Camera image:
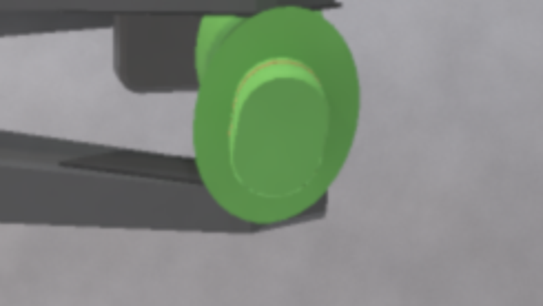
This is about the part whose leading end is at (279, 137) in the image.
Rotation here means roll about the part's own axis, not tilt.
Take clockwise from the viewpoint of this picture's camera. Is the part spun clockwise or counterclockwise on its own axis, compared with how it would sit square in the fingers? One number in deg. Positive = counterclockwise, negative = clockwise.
-8
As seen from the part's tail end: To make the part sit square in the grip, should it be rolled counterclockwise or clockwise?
clockwise
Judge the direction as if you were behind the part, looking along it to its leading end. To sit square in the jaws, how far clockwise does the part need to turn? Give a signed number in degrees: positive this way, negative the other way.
8
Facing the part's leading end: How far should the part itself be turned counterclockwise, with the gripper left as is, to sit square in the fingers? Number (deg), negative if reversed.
8
